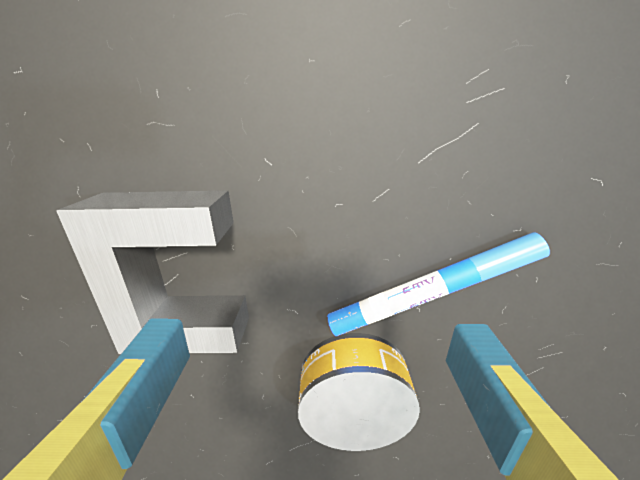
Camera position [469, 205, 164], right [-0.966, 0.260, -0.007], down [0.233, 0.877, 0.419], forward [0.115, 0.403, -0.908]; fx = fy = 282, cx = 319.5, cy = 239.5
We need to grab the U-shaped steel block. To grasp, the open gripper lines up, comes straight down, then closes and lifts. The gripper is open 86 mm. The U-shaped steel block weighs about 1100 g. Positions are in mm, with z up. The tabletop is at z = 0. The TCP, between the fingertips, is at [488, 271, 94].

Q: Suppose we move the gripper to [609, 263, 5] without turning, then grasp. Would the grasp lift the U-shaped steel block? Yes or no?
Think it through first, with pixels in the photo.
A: Open fingertips: [71, 264] and [203, 267]
Their height above the table: 5 mm
Way in: clear.
The fingers overlap it by 27 mm from their tips.
Width at the pads: 20 mm
Once gripped, the pads press on it head-on.
Weight: about 1100 g
Center of mass: [159, 275], 20 mm horizontally from the middle of where it's gripped
The pads can hold that.
Answer: Yes

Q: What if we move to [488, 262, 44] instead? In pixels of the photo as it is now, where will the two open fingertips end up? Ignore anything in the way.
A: [223, 246] and [404, 249]

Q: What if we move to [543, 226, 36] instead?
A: [90, 199] and [273, 202]

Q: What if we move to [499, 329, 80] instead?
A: [233, 412] and [420, 415]

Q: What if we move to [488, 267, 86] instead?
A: [191, 311] and [438, 315]

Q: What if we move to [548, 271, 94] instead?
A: [32, 371] and [276, 375]

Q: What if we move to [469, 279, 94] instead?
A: [248, 344] and [509, 348]
